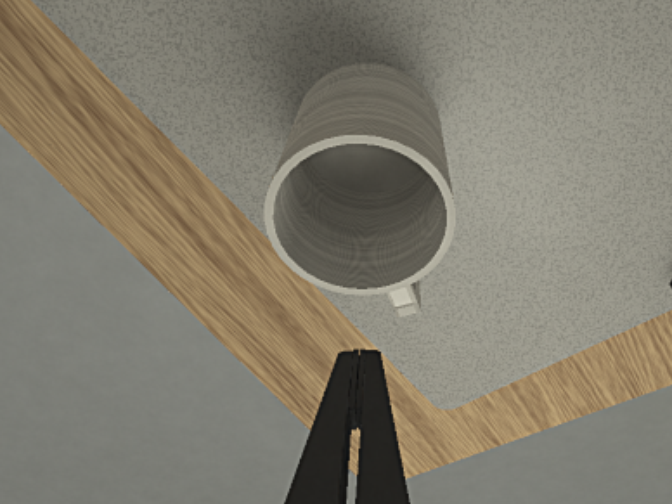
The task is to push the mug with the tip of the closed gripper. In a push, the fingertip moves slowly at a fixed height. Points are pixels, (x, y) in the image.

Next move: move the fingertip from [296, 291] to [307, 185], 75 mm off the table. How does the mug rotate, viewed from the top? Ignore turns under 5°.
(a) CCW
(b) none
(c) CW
c
